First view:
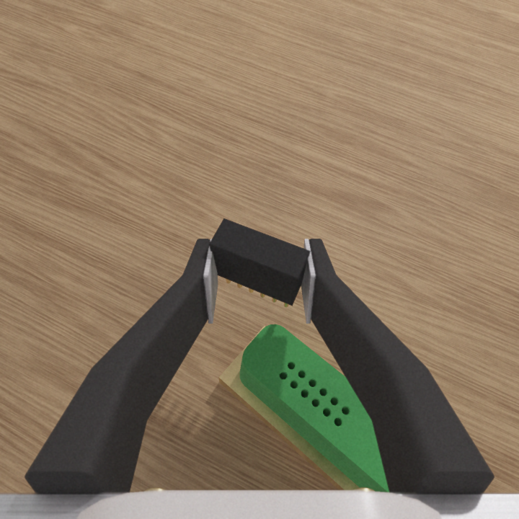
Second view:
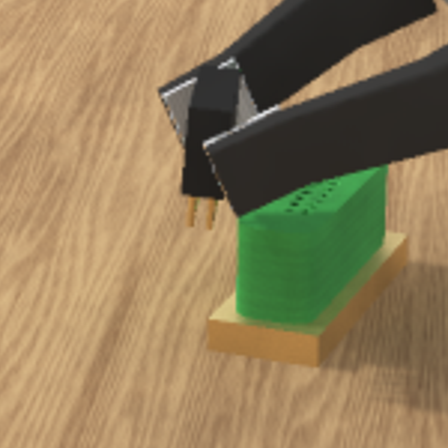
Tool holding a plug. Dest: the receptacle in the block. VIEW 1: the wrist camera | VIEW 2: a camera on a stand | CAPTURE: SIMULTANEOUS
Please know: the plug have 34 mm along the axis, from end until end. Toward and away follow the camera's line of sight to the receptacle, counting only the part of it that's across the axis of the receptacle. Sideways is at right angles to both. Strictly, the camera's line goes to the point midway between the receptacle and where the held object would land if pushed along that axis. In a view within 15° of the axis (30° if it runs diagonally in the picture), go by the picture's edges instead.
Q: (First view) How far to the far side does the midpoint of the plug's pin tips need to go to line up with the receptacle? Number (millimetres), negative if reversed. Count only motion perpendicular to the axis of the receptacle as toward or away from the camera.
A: -26.7
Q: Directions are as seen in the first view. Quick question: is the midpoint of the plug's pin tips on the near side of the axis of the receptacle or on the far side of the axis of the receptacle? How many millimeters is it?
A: Far side, 26.7 mm
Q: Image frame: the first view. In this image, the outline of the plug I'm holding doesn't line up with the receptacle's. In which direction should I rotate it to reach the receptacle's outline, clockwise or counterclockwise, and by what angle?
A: Clockwise, 16°.
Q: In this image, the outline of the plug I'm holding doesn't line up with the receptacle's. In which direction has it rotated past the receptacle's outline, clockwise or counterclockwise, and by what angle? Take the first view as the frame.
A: Counterclockwise, 16°.
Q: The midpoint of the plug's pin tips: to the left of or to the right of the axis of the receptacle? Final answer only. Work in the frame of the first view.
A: Left
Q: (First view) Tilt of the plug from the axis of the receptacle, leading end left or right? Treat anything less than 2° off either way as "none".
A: Right
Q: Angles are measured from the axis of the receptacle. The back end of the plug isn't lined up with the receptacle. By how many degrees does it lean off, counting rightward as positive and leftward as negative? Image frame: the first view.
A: -3°
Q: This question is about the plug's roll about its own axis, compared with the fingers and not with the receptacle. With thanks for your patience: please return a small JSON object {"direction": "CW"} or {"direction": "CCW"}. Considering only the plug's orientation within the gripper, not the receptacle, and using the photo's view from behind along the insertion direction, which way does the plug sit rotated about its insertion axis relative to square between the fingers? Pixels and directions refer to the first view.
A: {"direction": "CW"}
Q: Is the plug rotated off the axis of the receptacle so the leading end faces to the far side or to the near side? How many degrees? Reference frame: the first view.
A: Far side, 5°
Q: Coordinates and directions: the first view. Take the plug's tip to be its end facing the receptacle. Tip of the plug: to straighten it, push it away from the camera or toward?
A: Toward
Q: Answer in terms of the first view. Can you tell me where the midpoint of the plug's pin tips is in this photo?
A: (259, 287)
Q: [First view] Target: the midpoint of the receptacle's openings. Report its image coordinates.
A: (314, 392)
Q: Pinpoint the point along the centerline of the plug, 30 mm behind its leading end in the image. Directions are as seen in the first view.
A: (259, 252)
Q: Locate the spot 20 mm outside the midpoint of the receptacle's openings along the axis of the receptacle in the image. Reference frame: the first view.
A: (326, 380)
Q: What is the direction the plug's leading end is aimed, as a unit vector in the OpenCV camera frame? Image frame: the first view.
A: [0.00, 0.45, 0.89]
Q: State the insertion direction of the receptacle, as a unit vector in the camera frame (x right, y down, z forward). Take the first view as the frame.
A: [-0.09, 0.50, 0.86]
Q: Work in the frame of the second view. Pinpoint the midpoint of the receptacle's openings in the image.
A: (312, 196)
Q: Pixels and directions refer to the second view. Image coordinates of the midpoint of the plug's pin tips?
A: (203, 207)
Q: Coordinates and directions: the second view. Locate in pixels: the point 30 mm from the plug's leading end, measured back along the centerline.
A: (214, 101)
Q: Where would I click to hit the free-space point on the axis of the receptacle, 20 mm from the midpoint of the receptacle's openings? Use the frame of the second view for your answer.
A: (314, 127)
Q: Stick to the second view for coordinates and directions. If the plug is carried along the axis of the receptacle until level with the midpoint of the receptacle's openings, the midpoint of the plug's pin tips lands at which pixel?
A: (203, 235)
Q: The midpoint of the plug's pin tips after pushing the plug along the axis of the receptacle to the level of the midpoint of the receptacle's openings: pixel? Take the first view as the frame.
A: (257, 295)
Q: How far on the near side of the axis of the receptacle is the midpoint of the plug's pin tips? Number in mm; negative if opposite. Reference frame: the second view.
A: 33.6
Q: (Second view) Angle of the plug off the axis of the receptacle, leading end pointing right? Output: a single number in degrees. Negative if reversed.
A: -5
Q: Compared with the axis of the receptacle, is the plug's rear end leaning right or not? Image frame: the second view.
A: Yes
